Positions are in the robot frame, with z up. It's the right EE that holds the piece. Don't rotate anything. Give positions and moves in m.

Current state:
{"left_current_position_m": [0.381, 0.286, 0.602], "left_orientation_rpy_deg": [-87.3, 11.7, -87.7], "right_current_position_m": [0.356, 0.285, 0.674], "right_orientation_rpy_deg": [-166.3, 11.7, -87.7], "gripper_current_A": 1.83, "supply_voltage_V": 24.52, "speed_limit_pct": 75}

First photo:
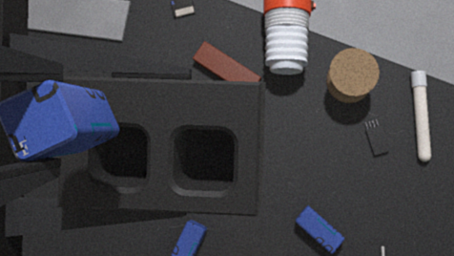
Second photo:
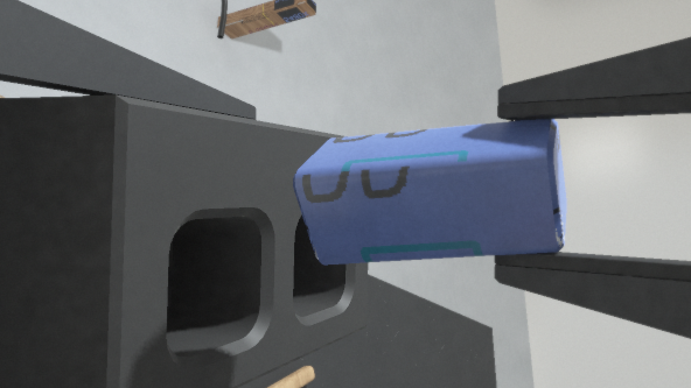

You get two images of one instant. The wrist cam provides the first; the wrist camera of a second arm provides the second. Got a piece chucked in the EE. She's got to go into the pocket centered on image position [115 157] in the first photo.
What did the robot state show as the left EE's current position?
[0.381, 0.286, 0.602]
